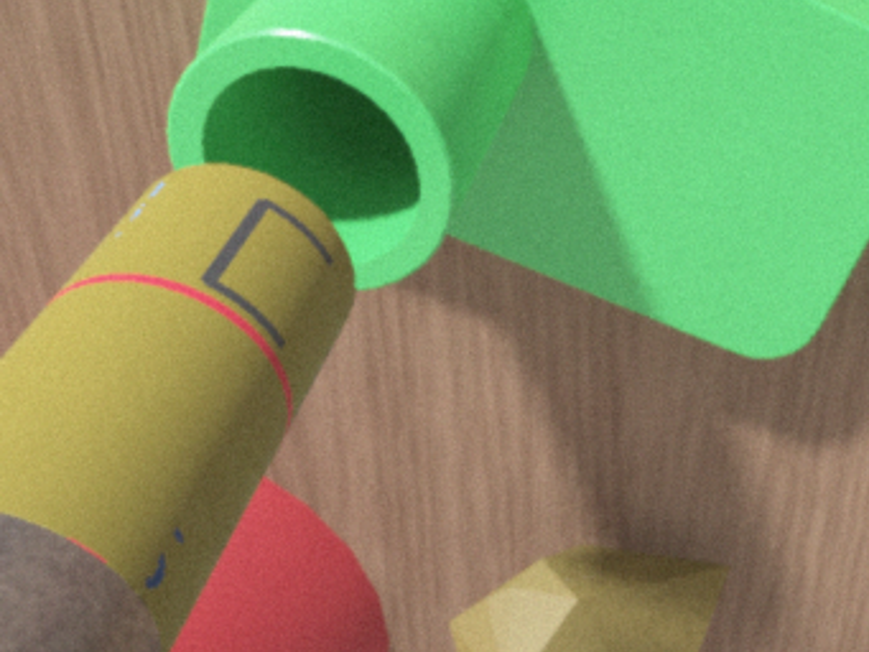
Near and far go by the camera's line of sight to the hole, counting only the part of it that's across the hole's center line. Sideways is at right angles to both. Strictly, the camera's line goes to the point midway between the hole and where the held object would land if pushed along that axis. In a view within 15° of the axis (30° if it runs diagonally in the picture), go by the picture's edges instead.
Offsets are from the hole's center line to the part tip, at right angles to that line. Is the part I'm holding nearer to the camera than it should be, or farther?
It's farther than it should be.
